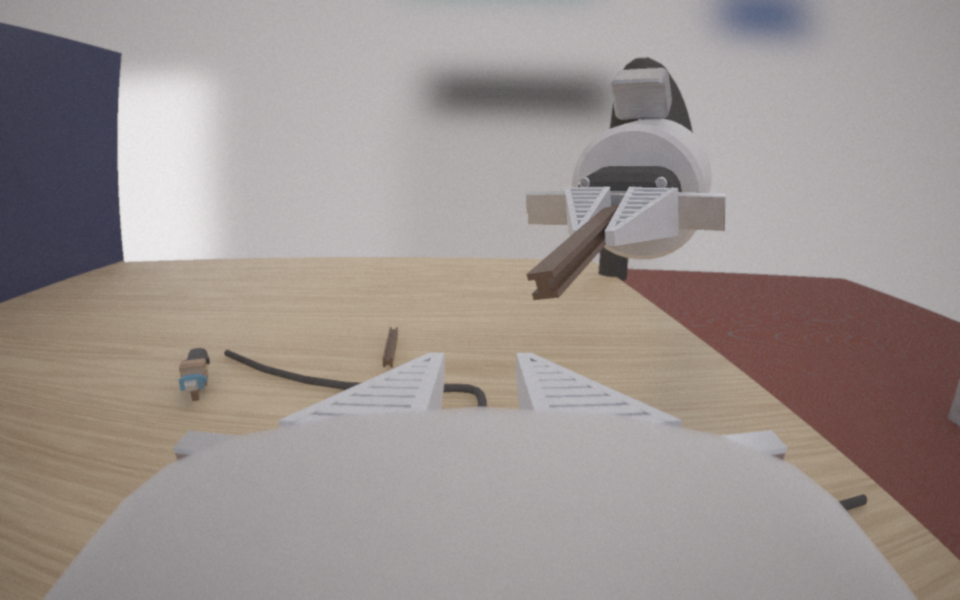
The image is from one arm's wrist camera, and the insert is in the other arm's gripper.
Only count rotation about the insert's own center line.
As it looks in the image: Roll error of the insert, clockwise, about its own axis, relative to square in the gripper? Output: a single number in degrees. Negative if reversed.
-11
